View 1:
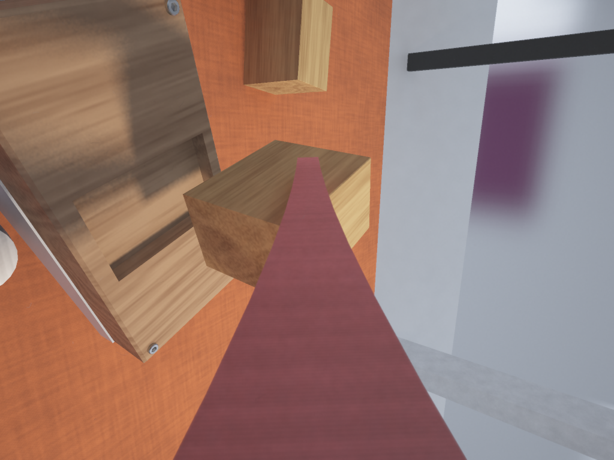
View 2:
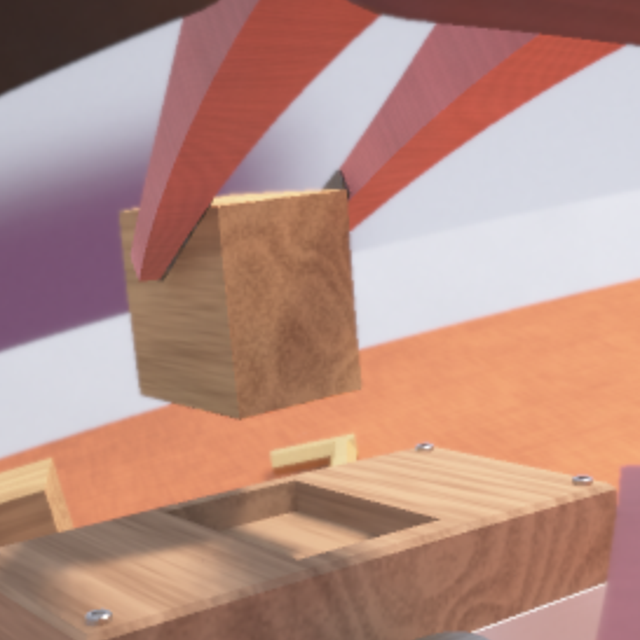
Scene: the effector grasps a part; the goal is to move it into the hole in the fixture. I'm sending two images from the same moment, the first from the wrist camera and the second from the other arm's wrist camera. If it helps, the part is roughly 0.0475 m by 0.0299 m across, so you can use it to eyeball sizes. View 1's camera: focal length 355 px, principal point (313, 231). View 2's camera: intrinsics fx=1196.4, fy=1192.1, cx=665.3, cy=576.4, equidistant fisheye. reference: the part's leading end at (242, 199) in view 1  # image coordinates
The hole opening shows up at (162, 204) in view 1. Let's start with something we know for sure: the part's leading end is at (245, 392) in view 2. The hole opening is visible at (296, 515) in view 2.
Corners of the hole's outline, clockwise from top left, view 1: (72, 201), (202, 132), (220, 206), (118, 281)
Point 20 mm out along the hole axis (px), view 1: (199, 220)
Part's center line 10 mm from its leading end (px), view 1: (262, 205)
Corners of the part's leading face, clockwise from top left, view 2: (140, 396), (250, 369), (362, 389), (239, 420)
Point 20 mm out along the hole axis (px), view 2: (290, 422)
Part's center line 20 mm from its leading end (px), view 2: (235, 301)
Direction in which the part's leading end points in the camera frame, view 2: [0.02, 0.93, 0.36]
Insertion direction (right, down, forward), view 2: [-0.01, 0.95, 0.32]
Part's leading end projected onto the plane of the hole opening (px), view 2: (253, 501)
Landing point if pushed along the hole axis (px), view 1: (196, 183)
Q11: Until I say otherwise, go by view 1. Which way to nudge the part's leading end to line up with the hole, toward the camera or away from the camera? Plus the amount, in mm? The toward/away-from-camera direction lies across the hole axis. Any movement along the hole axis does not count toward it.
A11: Toward, 12.0 mm
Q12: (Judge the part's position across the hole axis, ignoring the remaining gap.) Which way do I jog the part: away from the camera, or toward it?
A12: toward
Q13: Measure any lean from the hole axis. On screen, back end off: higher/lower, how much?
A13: Higher, 2°
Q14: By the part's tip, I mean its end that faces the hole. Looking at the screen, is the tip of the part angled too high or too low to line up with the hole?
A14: Too low
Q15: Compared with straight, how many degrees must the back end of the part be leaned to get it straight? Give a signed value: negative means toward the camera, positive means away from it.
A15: +3°
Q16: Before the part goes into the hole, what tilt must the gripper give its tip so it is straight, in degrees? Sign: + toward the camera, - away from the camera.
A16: +3°
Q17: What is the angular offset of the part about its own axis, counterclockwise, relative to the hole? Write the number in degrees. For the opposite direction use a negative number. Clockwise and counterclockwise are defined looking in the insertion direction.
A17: -2
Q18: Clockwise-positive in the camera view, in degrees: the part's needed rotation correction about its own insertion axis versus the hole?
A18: -2°
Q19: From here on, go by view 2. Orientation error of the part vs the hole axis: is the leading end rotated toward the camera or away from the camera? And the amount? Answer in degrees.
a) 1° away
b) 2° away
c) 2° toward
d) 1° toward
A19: b
